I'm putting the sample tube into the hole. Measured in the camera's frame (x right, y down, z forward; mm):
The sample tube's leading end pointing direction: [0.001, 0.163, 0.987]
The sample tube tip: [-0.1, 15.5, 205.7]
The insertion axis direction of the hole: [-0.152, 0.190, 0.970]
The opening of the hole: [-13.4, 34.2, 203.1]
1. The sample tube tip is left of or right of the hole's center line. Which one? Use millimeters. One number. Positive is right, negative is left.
13.0
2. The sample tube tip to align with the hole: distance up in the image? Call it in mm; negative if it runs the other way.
-18.9
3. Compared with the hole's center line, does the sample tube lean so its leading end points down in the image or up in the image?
Up
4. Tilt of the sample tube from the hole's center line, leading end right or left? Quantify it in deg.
Right, 9°
